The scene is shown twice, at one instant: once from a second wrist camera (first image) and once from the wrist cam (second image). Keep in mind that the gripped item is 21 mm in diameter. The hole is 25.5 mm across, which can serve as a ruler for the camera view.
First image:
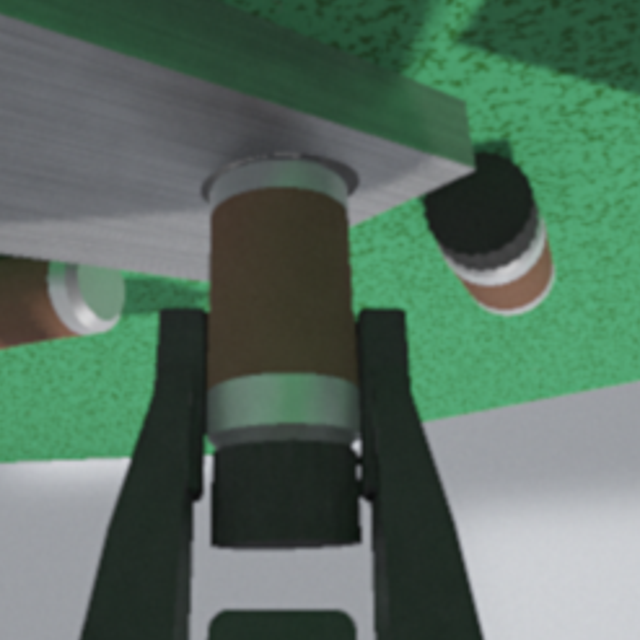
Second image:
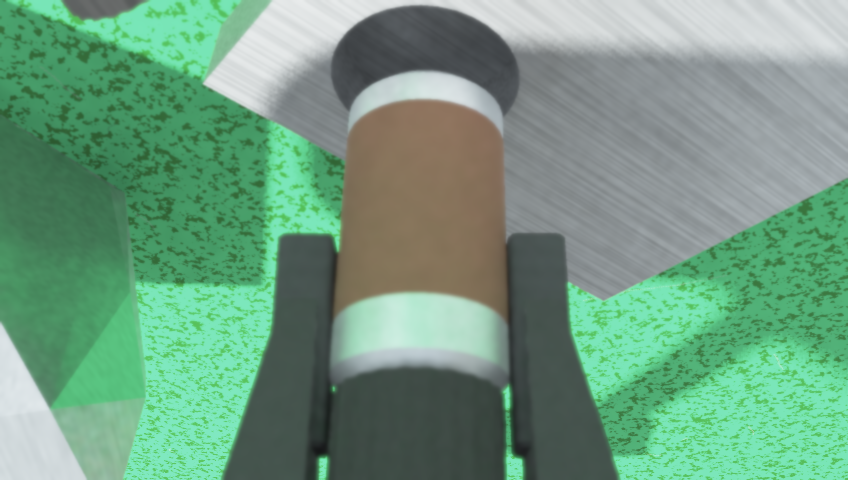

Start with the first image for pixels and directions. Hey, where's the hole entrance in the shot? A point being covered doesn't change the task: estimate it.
[280, 188]

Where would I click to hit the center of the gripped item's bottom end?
[278, 184]

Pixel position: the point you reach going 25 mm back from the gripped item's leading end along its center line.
[282, 338]

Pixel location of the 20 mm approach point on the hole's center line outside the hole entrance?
[289, 309]

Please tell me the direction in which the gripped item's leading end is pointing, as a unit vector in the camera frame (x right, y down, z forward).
[-0.02, -0.94, 0.34]

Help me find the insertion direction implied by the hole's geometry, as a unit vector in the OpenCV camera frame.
[-0.07, -0.97, 0.24]

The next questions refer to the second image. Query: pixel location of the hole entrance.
[424, 80]

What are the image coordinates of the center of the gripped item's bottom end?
[426, 110]

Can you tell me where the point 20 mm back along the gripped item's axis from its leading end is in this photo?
[422, 236]

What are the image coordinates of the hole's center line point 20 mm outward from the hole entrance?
[413, 196]

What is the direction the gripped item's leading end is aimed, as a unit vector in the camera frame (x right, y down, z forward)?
[0.02, -0.87, 0.49]

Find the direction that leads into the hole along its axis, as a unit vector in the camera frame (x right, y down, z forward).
[0.07, -0.81, 0.58]

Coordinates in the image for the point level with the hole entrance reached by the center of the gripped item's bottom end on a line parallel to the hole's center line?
[426, 104]

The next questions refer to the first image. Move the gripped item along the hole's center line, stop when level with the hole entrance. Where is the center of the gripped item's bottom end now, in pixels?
[278, 177]

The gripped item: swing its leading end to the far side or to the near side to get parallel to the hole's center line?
Near side

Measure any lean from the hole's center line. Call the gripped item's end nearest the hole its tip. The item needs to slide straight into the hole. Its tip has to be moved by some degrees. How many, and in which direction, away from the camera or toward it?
7 degrees, toward the camera.

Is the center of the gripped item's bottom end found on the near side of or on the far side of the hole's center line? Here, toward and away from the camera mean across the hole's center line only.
Near side

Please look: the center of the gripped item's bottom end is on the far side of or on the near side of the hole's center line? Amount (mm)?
4.6 mm to the near side

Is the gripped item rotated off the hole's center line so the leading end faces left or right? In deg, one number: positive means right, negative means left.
3

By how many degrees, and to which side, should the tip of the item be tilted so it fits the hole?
3° to the left

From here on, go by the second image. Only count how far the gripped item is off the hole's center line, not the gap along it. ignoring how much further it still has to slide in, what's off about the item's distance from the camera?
it's too far

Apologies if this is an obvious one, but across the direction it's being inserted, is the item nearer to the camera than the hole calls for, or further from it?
further
